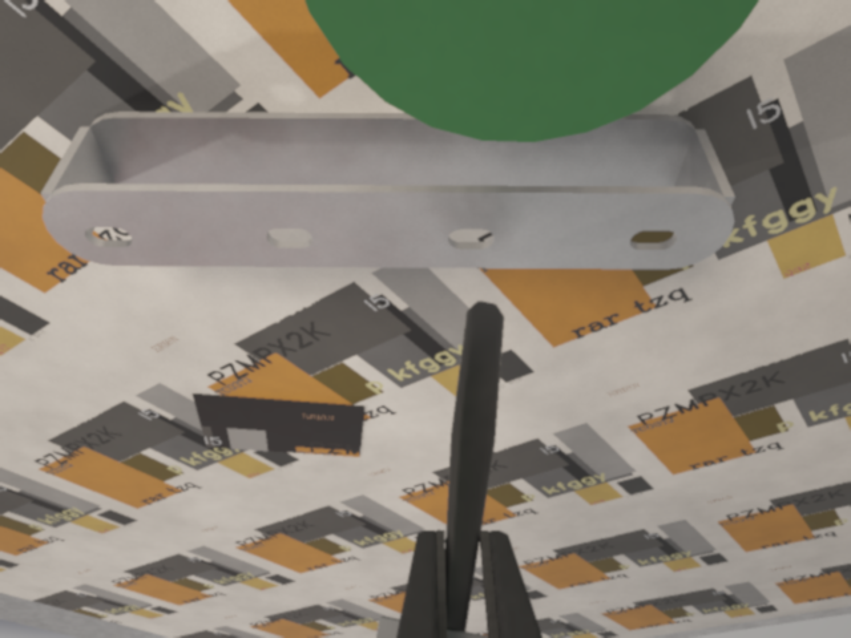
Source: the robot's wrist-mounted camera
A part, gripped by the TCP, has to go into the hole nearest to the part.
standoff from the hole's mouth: 16 mm

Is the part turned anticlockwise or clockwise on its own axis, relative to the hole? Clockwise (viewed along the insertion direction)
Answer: clockwise
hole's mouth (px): [471, 239]

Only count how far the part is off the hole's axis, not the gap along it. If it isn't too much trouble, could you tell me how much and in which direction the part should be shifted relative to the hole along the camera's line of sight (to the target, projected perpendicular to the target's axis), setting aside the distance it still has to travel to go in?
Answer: 11 mm toward the camera

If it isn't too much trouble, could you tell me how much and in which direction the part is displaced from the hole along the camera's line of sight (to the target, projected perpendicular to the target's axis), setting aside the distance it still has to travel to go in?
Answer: 11 mm away from the camera
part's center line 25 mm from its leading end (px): [479, 374]

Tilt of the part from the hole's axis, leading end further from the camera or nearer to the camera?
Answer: further

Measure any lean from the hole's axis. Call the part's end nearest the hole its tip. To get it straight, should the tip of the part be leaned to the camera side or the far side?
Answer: Lean it 2.8° to the camera side.

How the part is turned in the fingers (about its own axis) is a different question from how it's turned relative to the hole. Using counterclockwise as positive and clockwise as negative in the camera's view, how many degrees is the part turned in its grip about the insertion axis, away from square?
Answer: -8.3°

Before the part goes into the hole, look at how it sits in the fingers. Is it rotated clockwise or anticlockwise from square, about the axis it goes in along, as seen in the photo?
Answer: It's rotated clockwise from square.

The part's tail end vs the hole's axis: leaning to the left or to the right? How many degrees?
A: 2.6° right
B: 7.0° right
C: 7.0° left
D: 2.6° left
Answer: C

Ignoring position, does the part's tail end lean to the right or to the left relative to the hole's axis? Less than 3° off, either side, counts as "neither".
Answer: left
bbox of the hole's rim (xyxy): [448, 229, 494, 249]

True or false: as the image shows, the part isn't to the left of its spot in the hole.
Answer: True
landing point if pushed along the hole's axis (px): [483, 266]
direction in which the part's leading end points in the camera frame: [0.14, -0.74, 0.66]
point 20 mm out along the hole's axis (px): [473, 289]
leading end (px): [486, 305]
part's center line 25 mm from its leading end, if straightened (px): [491, 376]
